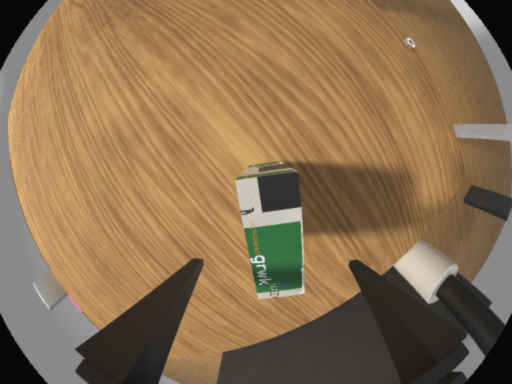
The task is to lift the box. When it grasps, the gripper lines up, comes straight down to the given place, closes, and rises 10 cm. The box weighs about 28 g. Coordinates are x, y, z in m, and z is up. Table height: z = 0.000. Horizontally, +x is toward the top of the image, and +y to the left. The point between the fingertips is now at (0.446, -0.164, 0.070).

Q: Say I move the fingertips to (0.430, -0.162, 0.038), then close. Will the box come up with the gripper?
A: Yes.

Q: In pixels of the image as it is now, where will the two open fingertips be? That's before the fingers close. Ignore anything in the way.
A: (216, 253) and (323, 256)

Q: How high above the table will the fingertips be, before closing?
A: 0.038 m
